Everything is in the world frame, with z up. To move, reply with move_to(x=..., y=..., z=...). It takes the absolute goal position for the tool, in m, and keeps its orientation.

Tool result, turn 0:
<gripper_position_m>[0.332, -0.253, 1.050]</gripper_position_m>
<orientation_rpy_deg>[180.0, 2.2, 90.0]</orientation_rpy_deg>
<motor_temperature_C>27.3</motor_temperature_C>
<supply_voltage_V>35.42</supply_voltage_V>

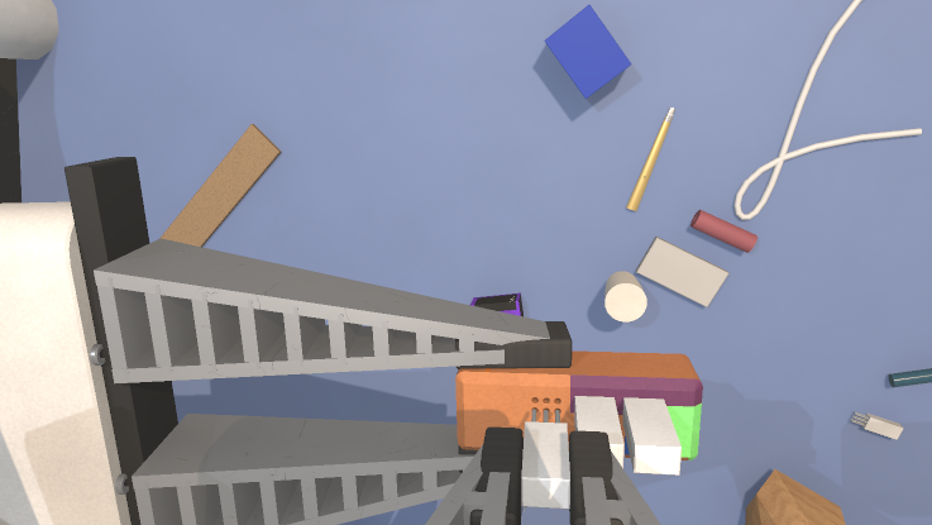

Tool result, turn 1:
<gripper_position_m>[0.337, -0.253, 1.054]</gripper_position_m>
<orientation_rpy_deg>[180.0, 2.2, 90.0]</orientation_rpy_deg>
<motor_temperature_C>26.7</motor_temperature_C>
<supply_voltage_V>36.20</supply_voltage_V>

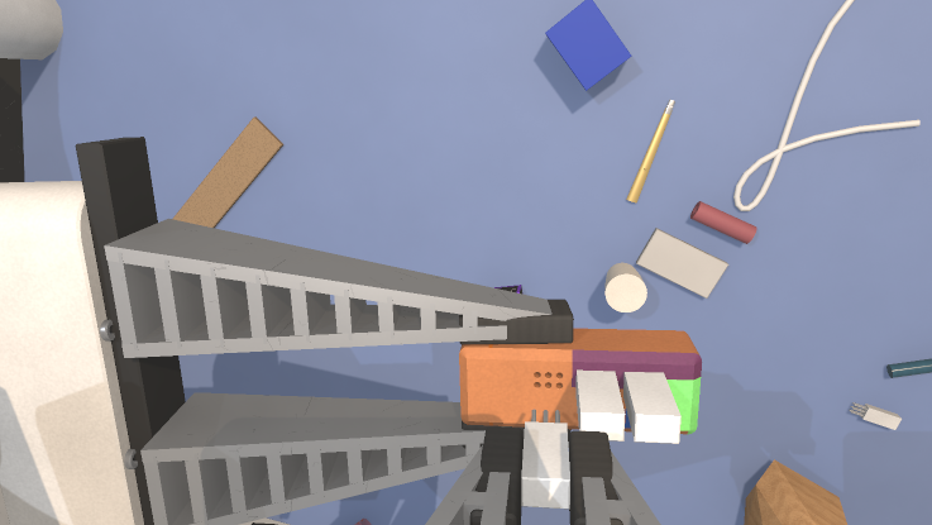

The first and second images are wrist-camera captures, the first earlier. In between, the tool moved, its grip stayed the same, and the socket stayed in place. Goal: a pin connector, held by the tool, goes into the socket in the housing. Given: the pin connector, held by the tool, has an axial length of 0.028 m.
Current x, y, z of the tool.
[0.337, -0.253, 1.054]

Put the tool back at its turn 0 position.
move_to(x=0.332, y=-0.253, z=1.050)
